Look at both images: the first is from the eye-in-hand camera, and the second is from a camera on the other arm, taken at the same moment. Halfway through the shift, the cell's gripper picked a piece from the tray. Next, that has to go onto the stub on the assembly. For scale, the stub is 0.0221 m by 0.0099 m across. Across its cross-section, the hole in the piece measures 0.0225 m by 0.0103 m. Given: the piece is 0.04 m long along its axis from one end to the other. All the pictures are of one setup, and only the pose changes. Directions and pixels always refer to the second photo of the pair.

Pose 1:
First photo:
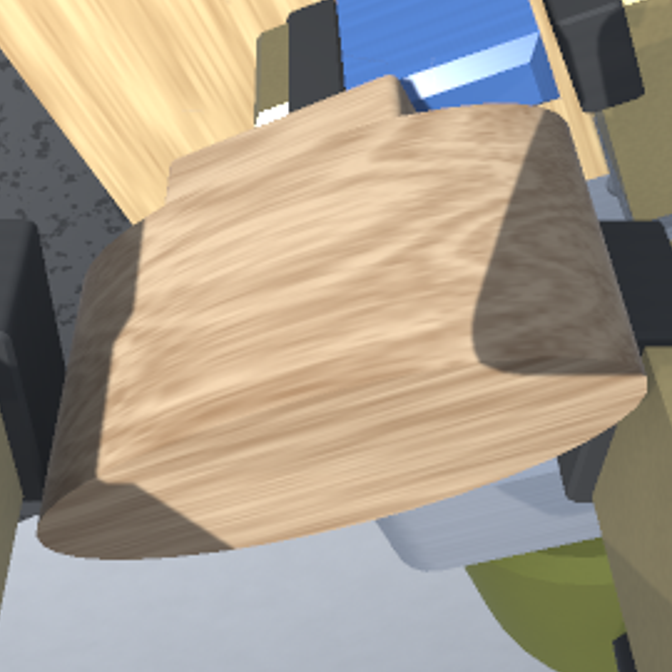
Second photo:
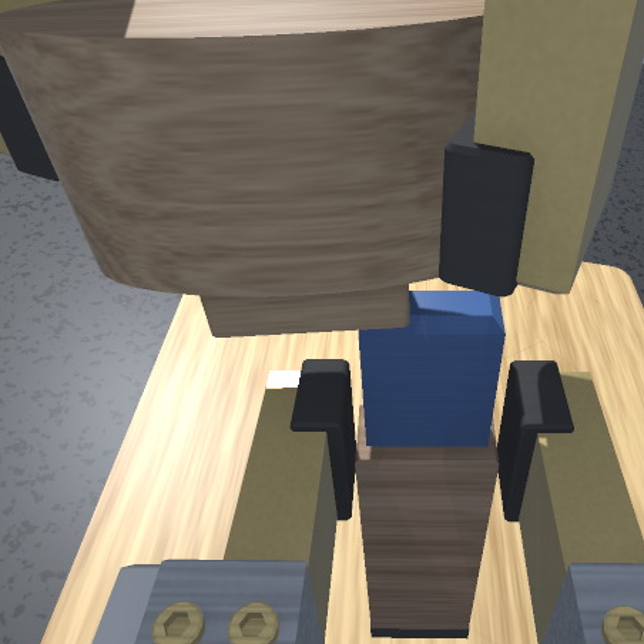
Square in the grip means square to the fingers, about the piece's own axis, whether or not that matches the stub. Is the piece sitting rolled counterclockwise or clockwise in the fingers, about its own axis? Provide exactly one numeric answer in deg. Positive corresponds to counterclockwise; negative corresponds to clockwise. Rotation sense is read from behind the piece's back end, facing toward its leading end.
28

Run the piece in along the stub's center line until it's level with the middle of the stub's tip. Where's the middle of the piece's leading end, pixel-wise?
[314, 303]

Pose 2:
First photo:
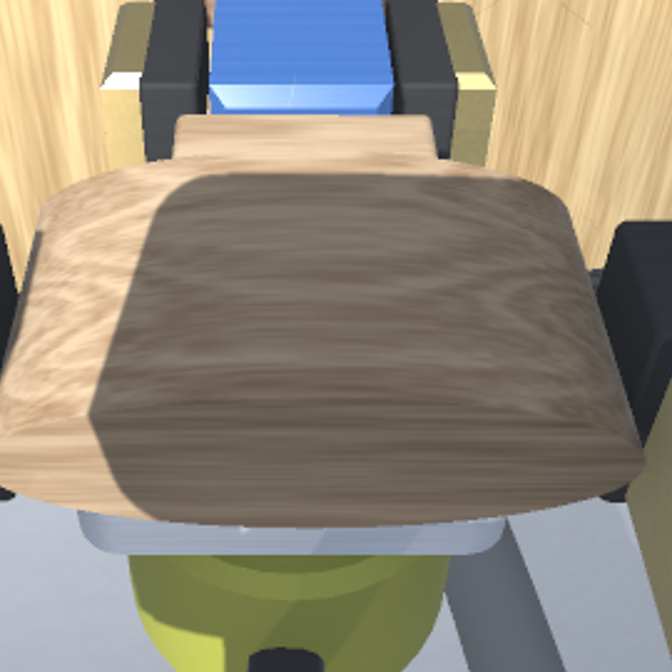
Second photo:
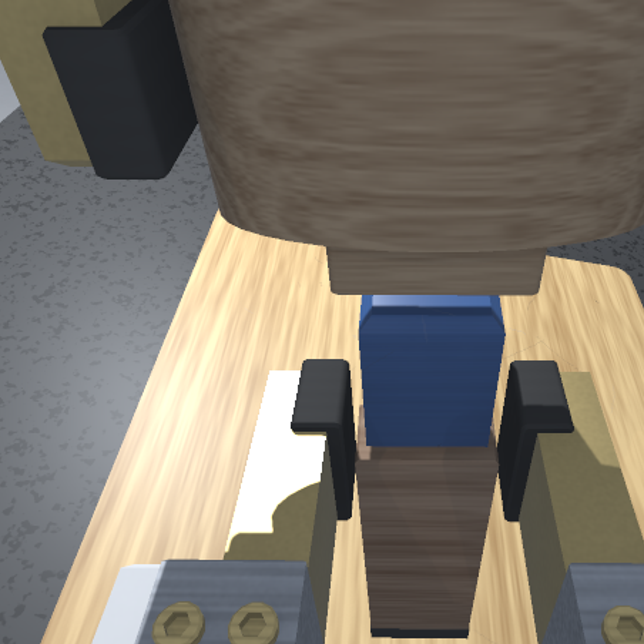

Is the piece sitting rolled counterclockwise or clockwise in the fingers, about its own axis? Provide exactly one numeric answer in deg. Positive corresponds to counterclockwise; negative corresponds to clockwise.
0

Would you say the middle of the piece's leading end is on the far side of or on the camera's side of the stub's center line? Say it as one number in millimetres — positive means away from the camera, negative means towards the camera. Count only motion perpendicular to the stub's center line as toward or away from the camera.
0

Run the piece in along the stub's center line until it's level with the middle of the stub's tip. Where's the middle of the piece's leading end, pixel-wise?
[431, 302]

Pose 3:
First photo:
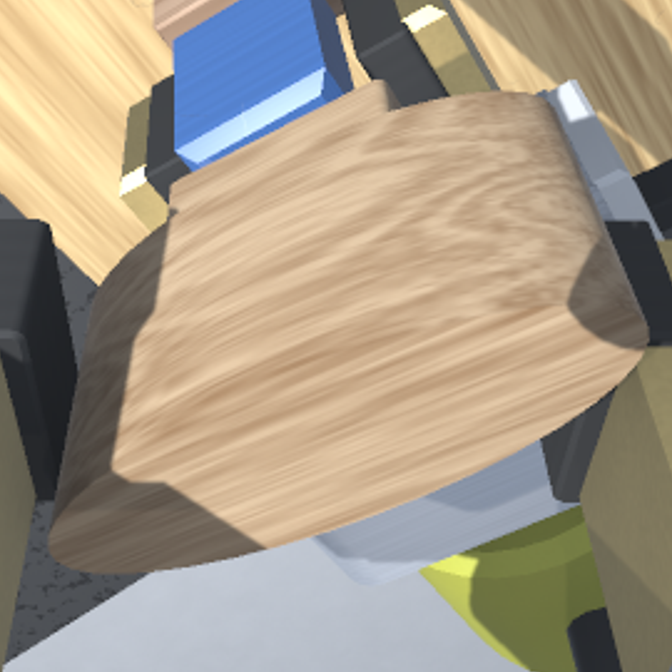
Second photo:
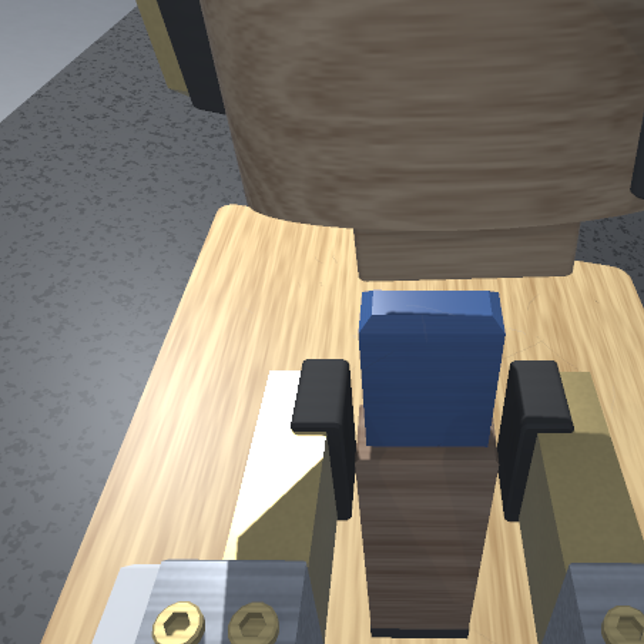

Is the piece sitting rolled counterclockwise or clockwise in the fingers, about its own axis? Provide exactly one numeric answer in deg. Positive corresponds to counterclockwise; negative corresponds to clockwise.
31

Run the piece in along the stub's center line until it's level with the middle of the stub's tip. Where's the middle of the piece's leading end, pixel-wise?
[457, 302]
